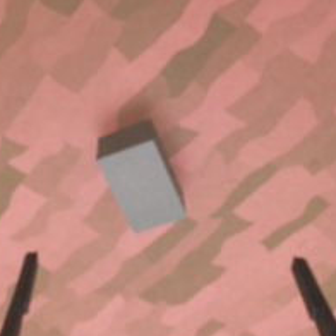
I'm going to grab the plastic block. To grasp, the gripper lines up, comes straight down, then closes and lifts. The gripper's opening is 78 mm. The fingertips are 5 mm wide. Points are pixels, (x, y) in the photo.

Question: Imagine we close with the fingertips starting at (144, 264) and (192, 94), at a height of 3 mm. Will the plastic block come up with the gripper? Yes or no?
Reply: No
